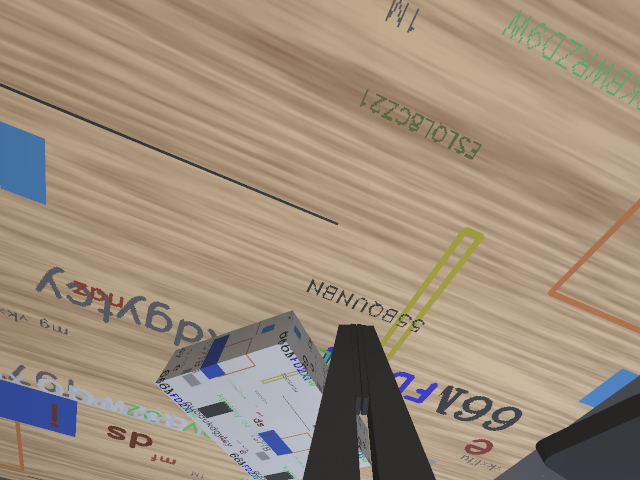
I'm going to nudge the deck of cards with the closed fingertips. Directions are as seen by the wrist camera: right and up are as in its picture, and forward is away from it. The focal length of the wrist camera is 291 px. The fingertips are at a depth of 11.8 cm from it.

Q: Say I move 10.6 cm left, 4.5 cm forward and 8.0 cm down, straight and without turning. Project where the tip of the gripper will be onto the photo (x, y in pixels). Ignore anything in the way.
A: (154, 450)

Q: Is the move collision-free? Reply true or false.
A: false

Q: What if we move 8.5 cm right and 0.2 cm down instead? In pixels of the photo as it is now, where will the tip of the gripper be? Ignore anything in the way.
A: (566, 336)
